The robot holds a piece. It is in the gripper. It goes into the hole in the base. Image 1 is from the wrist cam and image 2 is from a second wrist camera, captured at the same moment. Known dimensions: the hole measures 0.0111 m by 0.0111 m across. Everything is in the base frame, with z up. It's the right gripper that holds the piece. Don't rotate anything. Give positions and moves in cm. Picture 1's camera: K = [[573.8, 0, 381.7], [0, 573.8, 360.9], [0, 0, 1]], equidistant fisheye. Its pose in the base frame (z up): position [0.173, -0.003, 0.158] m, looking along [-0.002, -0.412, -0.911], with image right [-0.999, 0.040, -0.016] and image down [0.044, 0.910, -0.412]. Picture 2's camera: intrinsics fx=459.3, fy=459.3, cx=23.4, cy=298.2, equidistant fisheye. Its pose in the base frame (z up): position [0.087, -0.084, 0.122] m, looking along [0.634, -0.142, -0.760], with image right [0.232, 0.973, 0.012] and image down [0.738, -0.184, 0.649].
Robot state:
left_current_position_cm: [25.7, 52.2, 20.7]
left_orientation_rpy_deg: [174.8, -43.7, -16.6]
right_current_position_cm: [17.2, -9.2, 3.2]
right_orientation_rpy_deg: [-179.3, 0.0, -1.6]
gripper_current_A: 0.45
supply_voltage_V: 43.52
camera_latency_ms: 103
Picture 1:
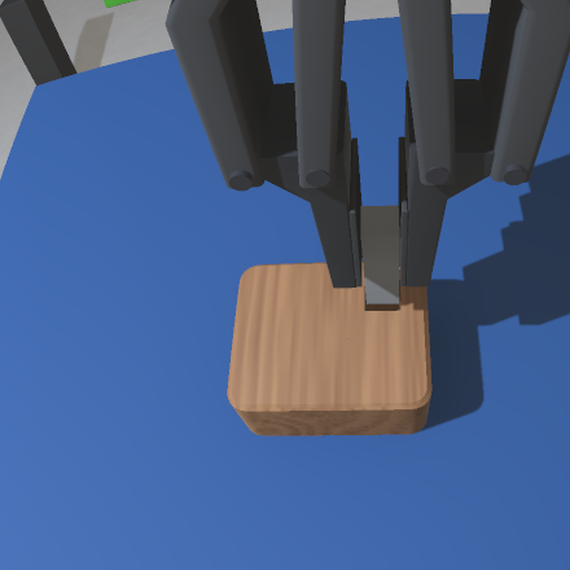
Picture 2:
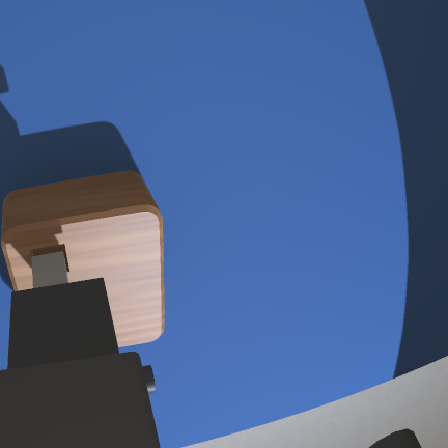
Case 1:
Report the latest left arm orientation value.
[174.8, -43.7, -16.6]
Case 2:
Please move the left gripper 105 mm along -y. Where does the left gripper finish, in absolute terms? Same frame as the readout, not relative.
[25.7, 41.7, 20.7]
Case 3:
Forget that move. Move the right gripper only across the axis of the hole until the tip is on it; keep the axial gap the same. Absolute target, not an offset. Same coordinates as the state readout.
[17.2, -9.2, 3.2]
